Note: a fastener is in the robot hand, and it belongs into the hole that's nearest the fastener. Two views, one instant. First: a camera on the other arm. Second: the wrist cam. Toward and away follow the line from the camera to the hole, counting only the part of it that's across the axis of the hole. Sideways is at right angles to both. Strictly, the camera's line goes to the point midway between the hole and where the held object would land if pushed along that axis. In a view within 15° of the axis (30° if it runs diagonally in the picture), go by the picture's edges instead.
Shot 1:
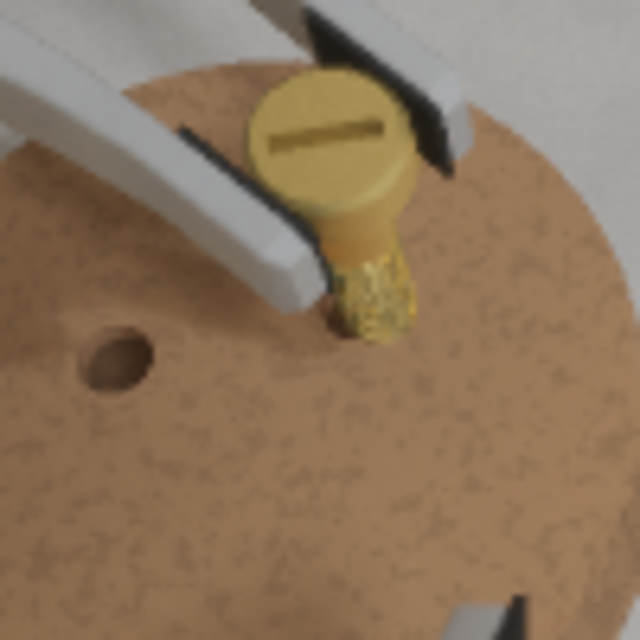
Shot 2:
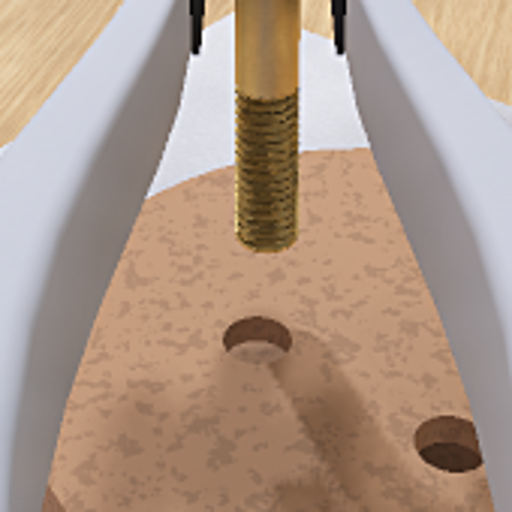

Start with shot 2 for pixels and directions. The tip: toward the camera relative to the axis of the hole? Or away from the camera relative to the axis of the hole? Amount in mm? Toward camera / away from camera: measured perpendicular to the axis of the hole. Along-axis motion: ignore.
6.5 mm away
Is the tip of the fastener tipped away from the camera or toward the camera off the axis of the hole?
Toward
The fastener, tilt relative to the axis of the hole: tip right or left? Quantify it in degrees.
1° right
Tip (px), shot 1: [381, 311]
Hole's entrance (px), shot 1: [358, 306]
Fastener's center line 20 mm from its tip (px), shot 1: [356, 232]
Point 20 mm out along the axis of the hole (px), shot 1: [324, 227]
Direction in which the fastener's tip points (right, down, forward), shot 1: [-0.08, 0.40, 0.91]
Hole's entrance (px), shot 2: [257, 339]
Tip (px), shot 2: [266, 236]
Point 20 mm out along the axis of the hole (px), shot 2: [259, 192]
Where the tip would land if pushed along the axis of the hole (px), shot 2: [265, 303]
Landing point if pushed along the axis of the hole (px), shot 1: [395, 347]
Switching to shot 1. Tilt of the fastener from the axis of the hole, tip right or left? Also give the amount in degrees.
2° left
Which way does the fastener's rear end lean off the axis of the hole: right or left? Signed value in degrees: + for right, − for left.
2
